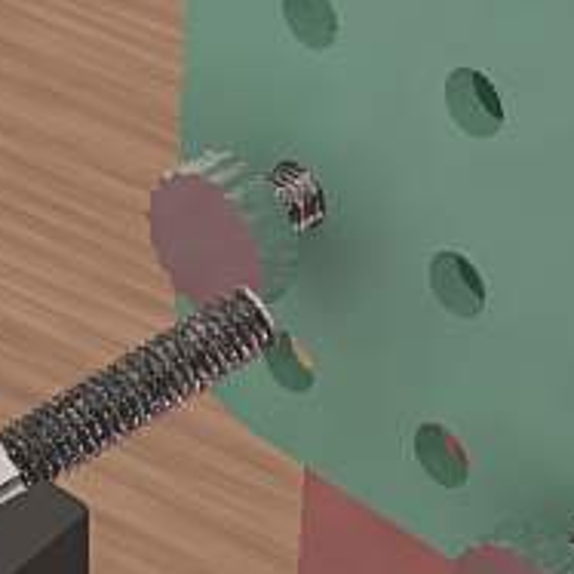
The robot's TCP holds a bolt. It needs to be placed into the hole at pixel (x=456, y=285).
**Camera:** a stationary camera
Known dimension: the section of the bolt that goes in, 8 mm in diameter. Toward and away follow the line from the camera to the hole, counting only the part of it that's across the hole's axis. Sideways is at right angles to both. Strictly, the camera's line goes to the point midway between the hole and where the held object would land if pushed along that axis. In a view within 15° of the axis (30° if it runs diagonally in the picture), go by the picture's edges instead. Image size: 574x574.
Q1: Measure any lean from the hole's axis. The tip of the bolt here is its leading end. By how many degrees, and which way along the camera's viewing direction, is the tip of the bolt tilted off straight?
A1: 19.8° toward the camera
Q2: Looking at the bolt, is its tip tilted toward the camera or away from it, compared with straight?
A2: toward
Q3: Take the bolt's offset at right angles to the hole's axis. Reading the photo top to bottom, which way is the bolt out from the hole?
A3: Toward the top
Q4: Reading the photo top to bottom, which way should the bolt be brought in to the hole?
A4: Toward the bottom
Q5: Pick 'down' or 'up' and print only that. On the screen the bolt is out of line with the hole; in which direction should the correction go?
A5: down
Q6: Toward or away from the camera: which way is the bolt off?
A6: Toward the camera
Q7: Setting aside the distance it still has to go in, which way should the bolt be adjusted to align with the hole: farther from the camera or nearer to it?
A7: Farther
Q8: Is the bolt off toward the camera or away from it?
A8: toward
